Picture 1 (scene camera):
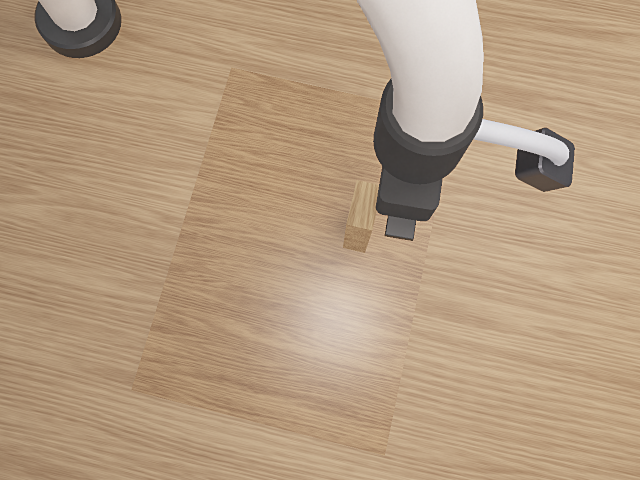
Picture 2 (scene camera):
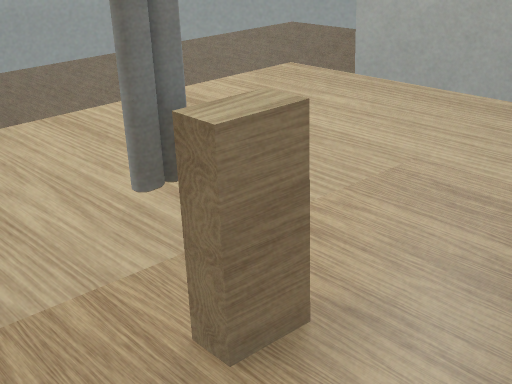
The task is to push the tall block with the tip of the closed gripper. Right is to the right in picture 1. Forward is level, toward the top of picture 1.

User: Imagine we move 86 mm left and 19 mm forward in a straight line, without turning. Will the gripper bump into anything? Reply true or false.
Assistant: true
